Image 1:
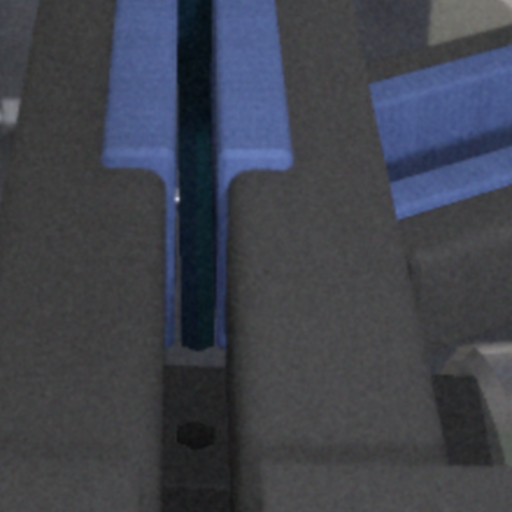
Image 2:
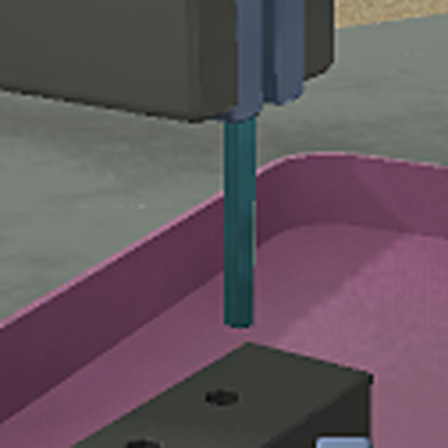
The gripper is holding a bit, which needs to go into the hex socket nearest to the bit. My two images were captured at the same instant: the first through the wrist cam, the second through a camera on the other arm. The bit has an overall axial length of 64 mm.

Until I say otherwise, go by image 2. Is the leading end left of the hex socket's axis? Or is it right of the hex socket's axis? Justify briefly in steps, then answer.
Leading end at [239, 323], hex socket at [223, 397]
Gap along the axis ≈ 10.5 mm
Pushed straight in, it lands at [240, 402]
Its miss has a component of 17.1 px right
Scale that way ≈ 8.21 px/mm
Offset = 17.1 / 8.21 = 2.1 mm
=> right
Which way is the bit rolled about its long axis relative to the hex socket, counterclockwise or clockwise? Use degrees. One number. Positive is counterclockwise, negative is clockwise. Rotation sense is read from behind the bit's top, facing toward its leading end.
+2
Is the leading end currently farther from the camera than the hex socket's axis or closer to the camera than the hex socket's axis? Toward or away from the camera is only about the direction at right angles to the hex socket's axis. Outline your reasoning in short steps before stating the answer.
Image 2: leading end at [239, 323], hex socket at [223, 397]
Image 1: leading end at [197, 341], hex socket at [195, 433]
Let g be the gap along the axis, d the offset away from image 2's camera, and s the offset to the right in image 2
s ≈ 2.1 mm
In image 2 it looks 8.8 mm out along the axis: 0.9 g + 0.43 d = 8.8
In image 1 it looks 0.1 mm across the axis (right is positive): -0.83 d - 0.56 s = 0.1
Solving: g = 10.5 mm, d = -1.5 mm
=> closer
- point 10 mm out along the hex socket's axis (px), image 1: [196, 360]
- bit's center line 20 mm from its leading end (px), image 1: [196, 183]
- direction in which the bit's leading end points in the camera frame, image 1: [0.02, 0.92, 0.38]
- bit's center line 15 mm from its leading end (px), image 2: [239, 203]
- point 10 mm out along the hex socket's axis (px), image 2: [221, 322]
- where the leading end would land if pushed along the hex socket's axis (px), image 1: [196, 417]
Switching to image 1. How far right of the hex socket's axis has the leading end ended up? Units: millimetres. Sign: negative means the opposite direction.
+0.1
